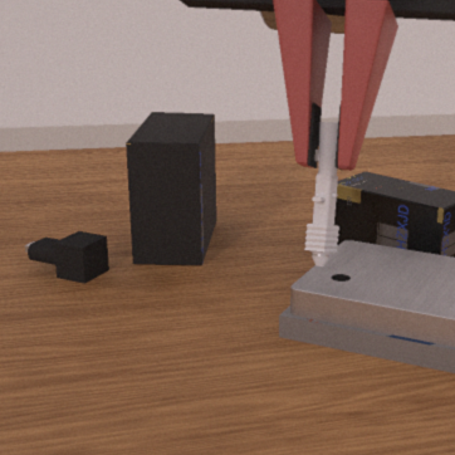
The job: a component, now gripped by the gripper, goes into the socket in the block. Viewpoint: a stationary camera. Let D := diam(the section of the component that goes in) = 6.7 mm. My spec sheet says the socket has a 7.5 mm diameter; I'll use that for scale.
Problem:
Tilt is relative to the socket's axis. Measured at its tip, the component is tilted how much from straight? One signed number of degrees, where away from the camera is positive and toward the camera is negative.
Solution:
-19°
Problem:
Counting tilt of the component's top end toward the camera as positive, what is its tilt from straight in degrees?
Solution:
-19°
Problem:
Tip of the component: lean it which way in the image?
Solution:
Right
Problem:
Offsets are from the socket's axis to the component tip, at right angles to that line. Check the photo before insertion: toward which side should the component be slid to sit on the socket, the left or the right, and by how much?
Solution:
The right, 8.0 mm
